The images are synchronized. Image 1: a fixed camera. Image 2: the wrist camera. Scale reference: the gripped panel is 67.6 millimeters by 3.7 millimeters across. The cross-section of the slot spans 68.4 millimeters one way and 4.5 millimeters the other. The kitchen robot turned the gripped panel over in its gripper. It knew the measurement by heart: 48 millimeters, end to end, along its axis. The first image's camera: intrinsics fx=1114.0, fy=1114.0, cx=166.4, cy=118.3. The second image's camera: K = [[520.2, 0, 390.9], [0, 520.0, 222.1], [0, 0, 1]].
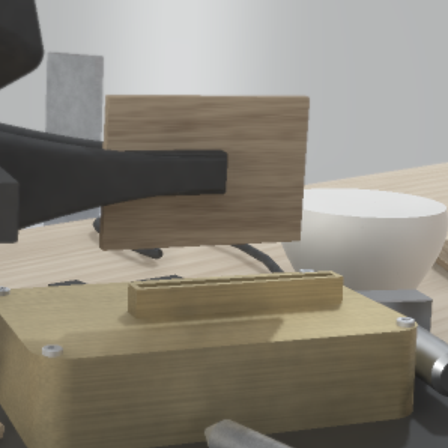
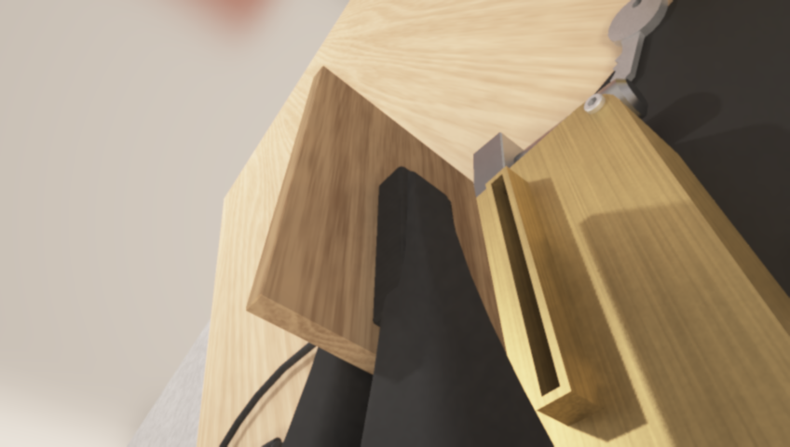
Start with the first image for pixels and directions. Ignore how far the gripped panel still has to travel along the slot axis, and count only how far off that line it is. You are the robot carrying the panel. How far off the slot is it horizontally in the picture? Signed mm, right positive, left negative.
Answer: -11.9 mm
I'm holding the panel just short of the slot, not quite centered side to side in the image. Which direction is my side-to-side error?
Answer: Leftward.
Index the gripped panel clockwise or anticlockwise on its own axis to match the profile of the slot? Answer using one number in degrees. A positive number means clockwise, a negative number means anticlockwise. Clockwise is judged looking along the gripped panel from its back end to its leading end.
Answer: 0
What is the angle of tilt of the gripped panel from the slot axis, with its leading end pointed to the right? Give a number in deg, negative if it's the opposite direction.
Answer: -1
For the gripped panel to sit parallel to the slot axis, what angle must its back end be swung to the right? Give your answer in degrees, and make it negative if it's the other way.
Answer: -1
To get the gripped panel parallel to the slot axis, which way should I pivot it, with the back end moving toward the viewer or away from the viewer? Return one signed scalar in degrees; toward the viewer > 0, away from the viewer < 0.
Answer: -2
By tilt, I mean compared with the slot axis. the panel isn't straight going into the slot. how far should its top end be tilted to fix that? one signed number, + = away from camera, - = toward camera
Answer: +2°
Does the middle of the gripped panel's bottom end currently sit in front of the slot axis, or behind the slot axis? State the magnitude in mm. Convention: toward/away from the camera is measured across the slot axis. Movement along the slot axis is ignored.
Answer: In front, 4.2 mm
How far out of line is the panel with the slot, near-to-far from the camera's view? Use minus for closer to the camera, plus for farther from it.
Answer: -4.2 mm
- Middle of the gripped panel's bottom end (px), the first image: (202, 244)
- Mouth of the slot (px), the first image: (238, 279)
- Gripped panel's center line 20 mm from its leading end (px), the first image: (206, 182)
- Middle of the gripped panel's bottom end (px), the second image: (485, 281)
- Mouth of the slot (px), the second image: (517, 262)
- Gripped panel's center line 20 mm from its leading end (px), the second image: (414, 233)
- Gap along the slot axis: 11.9 mm
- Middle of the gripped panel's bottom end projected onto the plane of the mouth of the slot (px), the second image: (524, 305)
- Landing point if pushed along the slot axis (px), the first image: (201, 281)
